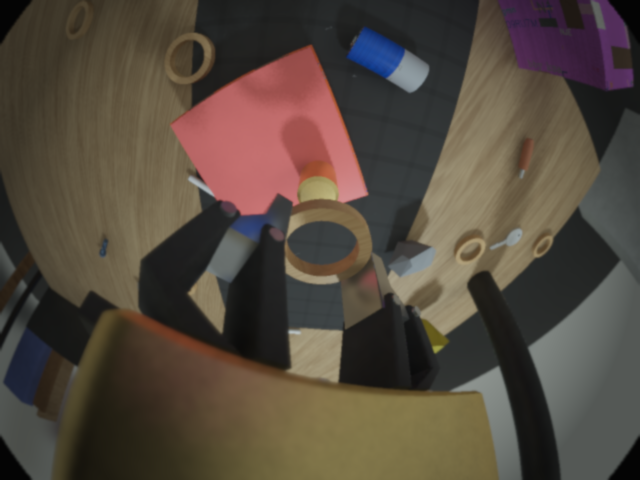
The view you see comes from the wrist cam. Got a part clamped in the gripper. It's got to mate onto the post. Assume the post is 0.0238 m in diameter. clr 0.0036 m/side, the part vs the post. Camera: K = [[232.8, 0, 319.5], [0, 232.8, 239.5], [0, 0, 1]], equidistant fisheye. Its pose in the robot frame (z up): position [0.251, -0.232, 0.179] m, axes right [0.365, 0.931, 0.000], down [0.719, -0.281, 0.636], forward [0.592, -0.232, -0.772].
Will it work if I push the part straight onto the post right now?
Yes. It's lined up and straight, so slide it straight on.

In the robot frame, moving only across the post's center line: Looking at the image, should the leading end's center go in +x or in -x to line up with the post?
-x

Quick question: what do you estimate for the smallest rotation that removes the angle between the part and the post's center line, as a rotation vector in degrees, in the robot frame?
[0, 0, 0]

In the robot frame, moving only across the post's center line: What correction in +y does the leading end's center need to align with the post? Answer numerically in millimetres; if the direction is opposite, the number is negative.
-1

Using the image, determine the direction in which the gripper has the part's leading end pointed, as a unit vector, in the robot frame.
[0.00, 0.00, -1.00]

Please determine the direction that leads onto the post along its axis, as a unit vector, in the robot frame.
[0.00, 0.00, -1.00]
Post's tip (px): [317, 197]
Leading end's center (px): [321, 240]
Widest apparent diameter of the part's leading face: 94 px
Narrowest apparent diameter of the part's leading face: 74 px
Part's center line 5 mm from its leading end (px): [321, 247]
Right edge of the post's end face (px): [335, 197]
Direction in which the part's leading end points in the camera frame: [0.00, -0.64, 0.77]
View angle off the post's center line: 29°
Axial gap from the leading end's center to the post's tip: 36 mm
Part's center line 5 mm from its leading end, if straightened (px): [321, 247]
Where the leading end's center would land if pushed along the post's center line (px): [321, 198]
